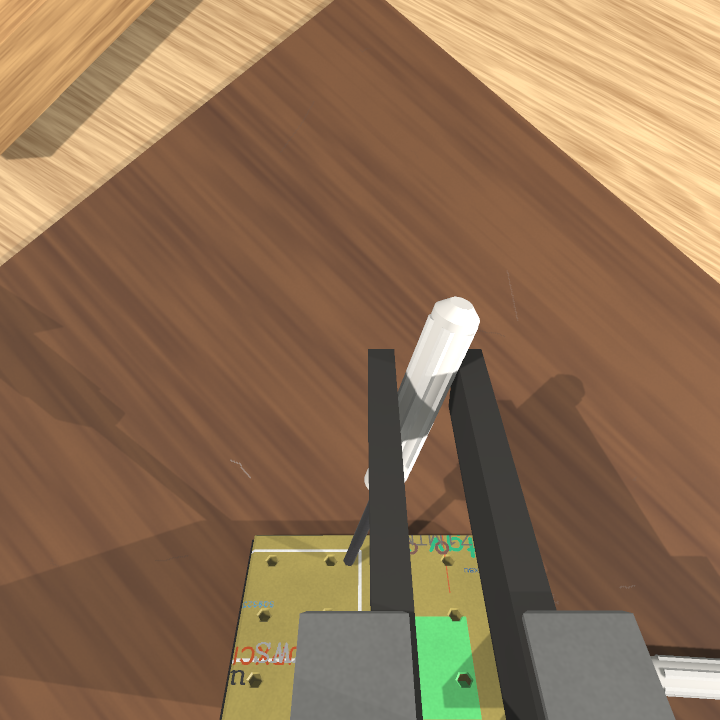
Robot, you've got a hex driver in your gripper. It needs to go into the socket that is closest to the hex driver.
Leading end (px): [348, 561]
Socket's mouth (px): [330, 560]
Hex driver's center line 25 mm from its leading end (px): [369, 512]
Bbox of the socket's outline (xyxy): [325, 555, 336, 565]
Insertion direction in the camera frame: [0.01, 0.81, 0.59]
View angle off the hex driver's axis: 38°
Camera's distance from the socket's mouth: 20.2 cm
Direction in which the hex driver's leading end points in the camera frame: [-0.27, 0.79, 0.55]
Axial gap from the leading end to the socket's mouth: 2 mm
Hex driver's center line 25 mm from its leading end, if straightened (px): [346, 512]
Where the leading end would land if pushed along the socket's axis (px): [348, 566]
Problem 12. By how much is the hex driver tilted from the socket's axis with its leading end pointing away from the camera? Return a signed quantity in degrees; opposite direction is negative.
-1
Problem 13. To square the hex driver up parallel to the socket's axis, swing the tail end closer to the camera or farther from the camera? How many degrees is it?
1° closer
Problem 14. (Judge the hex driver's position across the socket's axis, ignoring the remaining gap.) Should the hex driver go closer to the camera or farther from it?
Farther
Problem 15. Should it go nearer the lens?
No
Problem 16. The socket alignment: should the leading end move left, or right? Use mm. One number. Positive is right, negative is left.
-6
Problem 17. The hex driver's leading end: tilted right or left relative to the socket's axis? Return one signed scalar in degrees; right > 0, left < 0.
-16
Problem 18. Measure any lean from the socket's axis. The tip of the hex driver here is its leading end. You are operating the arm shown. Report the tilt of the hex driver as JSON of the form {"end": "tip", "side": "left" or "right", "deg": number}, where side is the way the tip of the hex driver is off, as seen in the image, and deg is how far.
{"end": "tip", "side": "left", "deg": 16}
